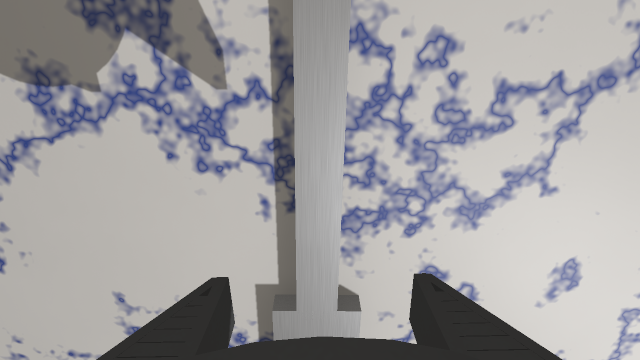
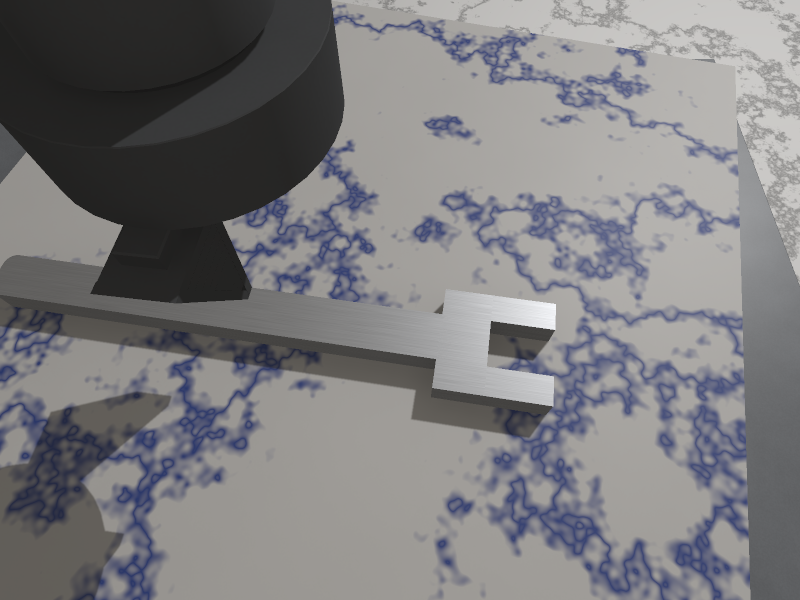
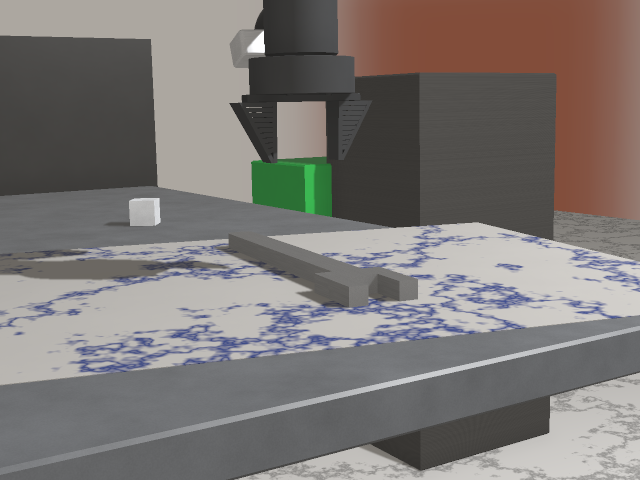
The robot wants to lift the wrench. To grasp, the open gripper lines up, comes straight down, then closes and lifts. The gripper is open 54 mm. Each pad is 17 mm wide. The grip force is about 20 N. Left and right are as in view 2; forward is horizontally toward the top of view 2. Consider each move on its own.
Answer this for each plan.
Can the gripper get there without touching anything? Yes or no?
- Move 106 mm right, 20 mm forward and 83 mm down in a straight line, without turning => No
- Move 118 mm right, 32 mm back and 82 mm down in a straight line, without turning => No
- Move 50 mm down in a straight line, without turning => Yes
